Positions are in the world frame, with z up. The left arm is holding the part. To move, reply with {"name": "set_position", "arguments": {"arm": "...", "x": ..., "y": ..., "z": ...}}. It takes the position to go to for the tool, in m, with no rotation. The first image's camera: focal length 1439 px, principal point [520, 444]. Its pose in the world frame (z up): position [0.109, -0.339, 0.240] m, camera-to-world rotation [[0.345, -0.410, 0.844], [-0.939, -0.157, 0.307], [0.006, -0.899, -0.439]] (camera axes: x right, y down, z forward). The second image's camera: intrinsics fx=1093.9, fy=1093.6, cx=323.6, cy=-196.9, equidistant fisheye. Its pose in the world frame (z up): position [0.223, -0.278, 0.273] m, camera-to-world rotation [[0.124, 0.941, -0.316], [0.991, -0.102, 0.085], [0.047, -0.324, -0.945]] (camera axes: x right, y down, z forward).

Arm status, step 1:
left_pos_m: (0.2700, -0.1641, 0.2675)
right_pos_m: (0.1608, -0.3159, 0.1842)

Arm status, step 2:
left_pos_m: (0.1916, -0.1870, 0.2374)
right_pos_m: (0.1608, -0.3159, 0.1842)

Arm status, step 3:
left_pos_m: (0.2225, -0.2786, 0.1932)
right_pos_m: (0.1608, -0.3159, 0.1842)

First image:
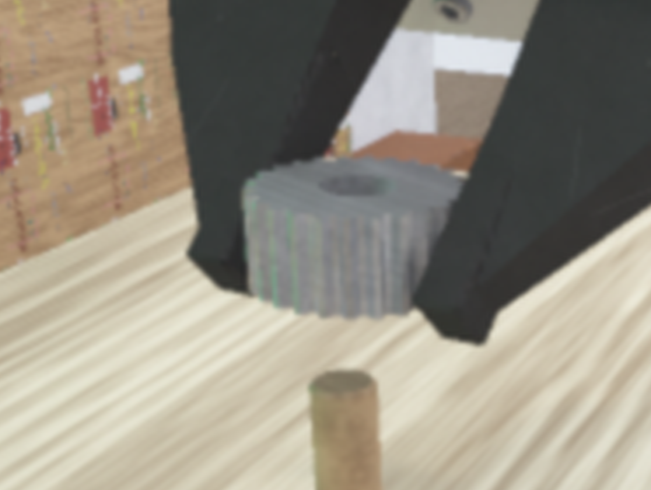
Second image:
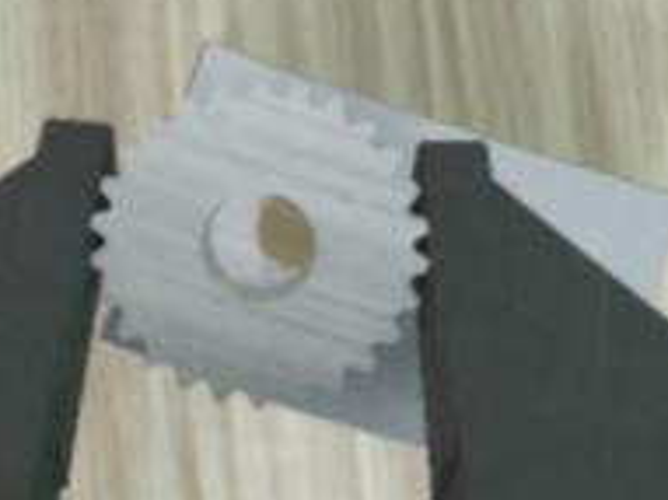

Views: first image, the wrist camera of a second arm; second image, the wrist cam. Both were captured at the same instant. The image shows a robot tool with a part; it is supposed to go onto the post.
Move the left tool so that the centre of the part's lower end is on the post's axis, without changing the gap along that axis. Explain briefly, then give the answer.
Now at (0.2225, -0.2786, 0.1932)
Move by (0.0005, 0.0027, 0.0000)
x: 0.2225 + 0.0005 = 0.2230
y: -0.2786 + 0.0027 = -0.2759
z: 0.1932 + 0.0000 = 0.1932
Answer: {"name": "set_position", "arguments": {"arm": "left", "x": 0.2230, "y": -0.2759, "z": 0.1932}}
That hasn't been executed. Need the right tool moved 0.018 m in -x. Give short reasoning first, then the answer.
Now at (0.1608, -0.3159, 0.1842)
Move by (-0.0180, 0.0000, 0.0000)
x: 0.1608 - 0.0180 = 0.1428
y: -0.3159 + 0.0000 = -0.3159
z: 0.1842 + 0.0000 = 0.1842
Answer: {"name": "set_position", "arguments": {"arm": "right", "x": 0.1428, "y": -0.3159, "z": 0.1842}}
